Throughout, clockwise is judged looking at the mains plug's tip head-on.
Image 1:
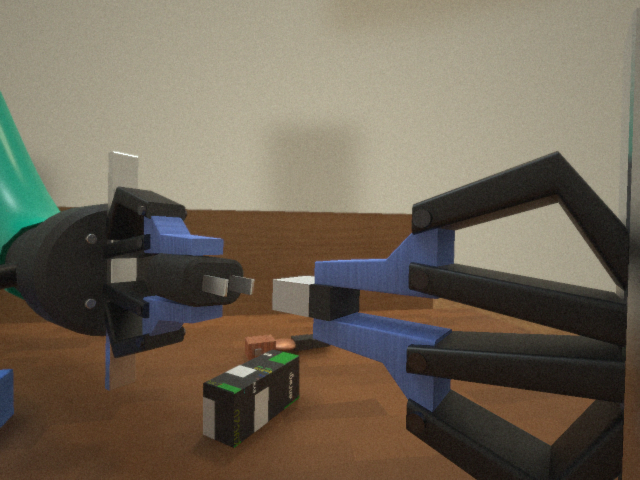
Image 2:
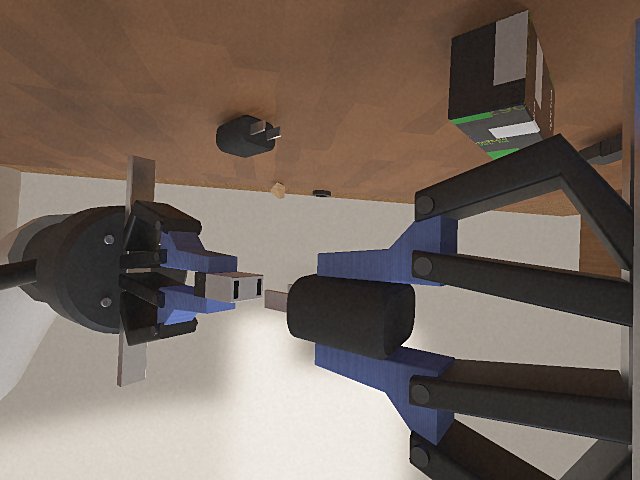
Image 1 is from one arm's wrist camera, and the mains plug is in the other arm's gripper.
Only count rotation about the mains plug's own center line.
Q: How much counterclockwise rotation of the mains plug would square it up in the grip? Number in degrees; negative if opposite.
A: 4

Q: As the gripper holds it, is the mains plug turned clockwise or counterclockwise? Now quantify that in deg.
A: 4 deg clockwise
